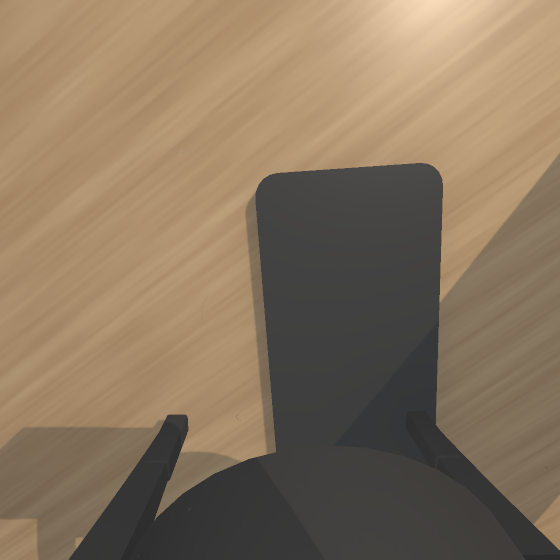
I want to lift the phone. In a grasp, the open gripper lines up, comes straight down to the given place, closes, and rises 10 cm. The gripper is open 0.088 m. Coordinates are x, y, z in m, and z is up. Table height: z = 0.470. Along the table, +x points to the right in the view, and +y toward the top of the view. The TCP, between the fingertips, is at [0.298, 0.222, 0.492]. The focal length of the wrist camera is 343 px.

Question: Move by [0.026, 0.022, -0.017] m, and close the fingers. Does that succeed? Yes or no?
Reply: Yes

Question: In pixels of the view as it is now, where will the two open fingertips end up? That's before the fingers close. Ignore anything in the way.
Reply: [254, 353] and [453, 351]

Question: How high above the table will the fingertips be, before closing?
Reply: 0.005 m
